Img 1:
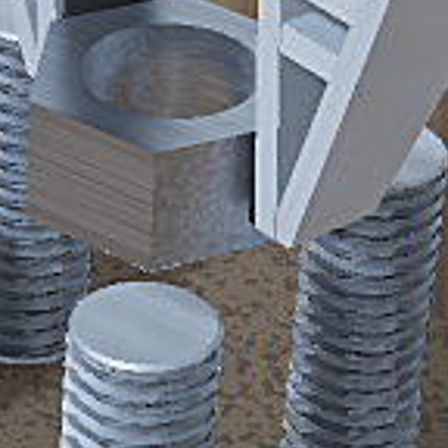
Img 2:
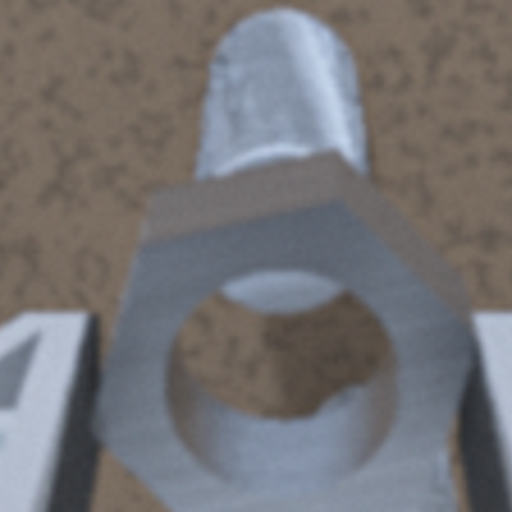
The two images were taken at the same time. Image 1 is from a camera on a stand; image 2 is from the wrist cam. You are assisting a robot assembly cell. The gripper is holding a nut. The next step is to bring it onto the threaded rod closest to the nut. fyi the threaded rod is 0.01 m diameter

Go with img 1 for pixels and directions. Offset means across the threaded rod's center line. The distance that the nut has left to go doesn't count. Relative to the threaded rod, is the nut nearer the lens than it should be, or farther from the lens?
Farther

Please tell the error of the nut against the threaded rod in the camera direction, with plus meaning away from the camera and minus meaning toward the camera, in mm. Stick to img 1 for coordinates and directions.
+0.6 mm

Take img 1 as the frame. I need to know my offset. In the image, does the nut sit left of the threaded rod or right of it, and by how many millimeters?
Right of it, 0.7 mm

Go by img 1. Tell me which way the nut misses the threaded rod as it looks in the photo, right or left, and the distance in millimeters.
Right, 0.7 millimeters

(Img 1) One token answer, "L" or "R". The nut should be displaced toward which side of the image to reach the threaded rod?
L
